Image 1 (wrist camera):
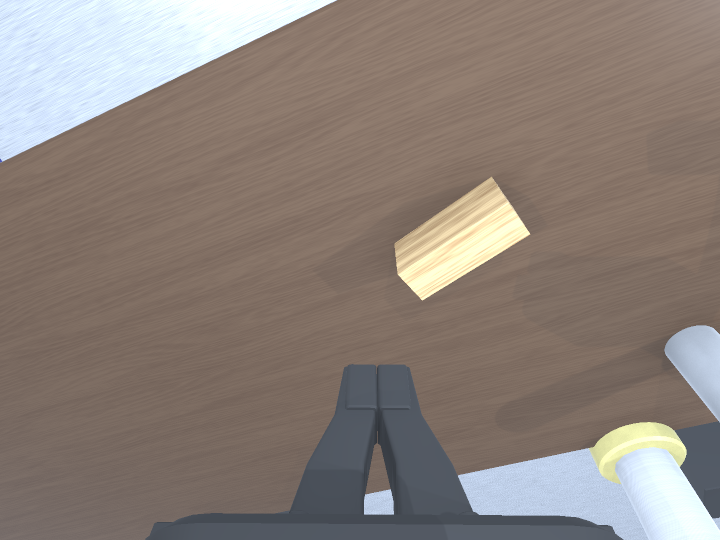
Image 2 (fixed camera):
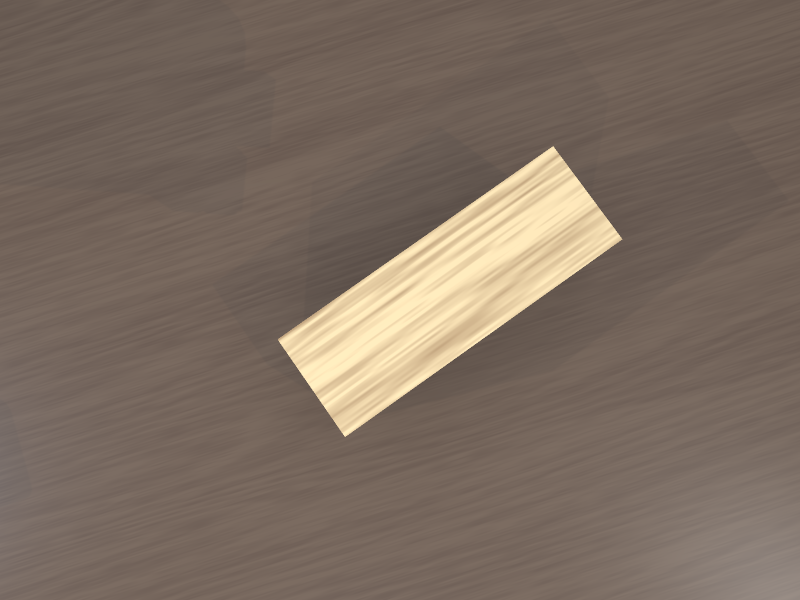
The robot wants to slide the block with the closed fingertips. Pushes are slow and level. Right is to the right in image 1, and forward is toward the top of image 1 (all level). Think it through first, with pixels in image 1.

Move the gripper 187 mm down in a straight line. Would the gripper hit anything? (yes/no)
Path of the gripper's tip: (376, 383) to (370, 173)
Height above the table: 199 mm to 12 mm
Nothing is in the way.
Answer: no
